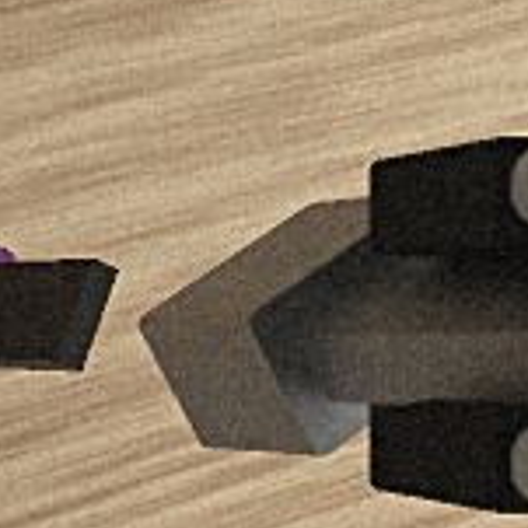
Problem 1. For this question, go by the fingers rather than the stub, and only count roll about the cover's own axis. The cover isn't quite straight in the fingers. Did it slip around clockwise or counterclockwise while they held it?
It slipped around counterclockwise, 30.6 degrees.
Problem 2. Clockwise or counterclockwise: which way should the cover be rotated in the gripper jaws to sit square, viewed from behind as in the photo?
Clockwise
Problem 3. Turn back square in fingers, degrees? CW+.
+30.6°
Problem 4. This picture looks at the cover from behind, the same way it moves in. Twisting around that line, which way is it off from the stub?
Clockwise.
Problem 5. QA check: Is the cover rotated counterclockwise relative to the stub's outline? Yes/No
No
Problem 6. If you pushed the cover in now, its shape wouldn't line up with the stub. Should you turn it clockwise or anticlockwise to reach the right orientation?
Turn it anticlockwise.
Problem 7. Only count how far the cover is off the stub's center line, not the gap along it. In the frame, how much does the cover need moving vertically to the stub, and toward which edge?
0.7 mm, toward the top edge
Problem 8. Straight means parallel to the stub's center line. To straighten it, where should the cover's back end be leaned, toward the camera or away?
It should be leaned away from the camera.
